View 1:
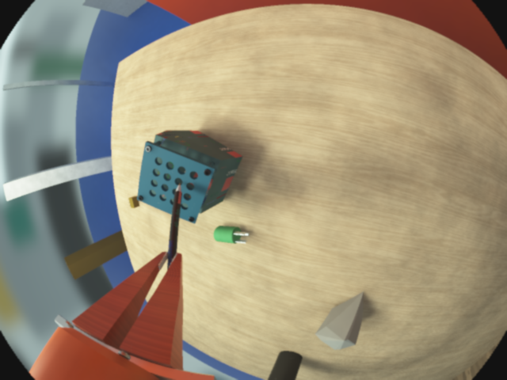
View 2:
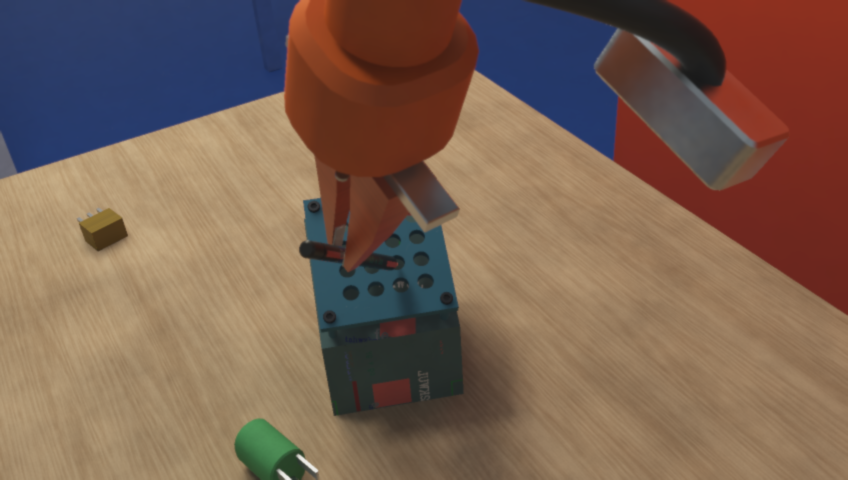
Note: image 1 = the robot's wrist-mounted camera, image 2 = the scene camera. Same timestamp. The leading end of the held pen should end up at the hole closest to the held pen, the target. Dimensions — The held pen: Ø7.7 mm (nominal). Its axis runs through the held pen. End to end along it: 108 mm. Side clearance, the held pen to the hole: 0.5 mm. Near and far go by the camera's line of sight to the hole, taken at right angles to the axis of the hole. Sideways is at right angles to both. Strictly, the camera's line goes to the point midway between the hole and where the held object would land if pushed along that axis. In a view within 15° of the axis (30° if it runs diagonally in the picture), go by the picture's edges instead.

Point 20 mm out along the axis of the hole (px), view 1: (171,191)

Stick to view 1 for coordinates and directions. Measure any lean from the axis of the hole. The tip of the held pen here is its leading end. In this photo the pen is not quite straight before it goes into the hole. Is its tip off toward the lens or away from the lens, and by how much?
Toward the lens, 18°

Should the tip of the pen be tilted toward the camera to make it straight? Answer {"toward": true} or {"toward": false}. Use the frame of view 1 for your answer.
{"toward": false}
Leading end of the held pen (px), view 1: (179,183)
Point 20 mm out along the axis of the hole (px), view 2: (396,245)
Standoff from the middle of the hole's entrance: 2.1 mm
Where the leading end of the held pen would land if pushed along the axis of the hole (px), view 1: (180,182)
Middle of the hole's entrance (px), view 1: (178,181)
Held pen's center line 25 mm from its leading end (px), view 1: (176,205)

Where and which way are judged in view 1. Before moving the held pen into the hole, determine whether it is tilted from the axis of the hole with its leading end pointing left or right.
Left

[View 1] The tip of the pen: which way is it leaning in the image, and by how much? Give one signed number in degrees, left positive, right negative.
23°
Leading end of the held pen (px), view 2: (397,264)
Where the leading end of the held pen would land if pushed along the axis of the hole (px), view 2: (397,266)
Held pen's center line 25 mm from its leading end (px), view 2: (380,261)
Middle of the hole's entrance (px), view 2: (396,262)

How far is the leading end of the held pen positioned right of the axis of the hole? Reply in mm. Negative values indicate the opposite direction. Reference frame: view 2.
0.6
